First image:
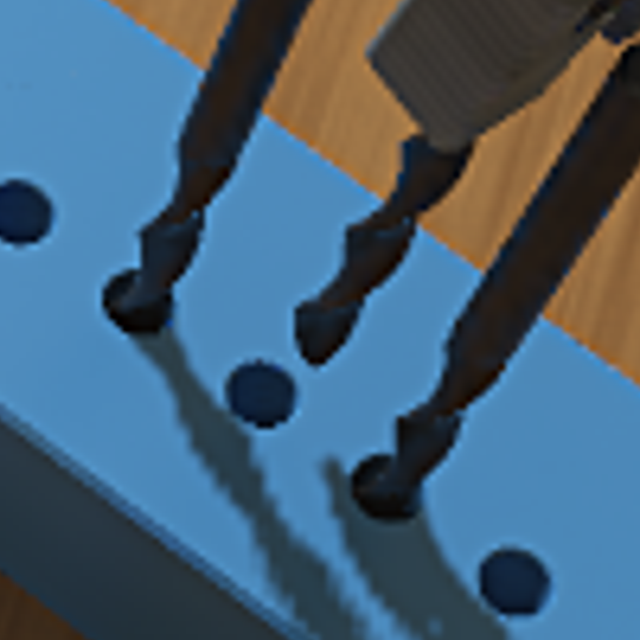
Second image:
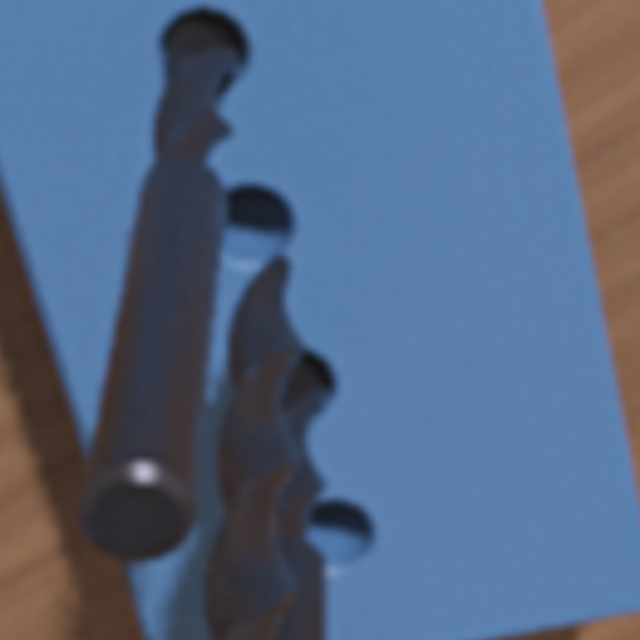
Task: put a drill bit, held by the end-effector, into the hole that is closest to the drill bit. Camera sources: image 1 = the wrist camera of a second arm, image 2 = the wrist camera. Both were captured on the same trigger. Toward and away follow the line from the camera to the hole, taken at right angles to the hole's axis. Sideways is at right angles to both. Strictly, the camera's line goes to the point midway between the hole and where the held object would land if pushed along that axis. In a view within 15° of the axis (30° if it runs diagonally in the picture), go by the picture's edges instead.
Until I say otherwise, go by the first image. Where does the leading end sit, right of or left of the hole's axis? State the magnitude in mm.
right, 0.9 mm
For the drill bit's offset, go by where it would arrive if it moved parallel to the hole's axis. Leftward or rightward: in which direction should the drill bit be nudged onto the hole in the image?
Leftward
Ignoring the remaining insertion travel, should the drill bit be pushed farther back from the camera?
No.
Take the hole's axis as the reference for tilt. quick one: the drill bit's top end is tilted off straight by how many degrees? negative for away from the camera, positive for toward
+1.8°
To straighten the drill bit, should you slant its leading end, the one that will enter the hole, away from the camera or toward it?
toward
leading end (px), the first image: [309, 341]
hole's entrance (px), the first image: [263, 394]
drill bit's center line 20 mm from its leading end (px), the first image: [419, 176]
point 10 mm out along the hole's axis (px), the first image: [306, 313]
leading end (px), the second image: [270, 284]
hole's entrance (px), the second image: [250, 225]
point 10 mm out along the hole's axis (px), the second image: [243, 309]
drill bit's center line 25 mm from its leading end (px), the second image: [251, 582]
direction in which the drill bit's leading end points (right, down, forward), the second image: [0.02, -0.51, 0.86]
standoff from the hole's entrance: 6.2 mm
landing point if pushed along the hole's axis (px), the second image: [272, 234]
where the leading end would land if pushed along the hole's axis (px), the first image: [282, 390]
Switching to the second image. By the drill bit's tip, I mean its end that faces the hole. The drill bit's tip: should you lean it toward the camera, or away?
away
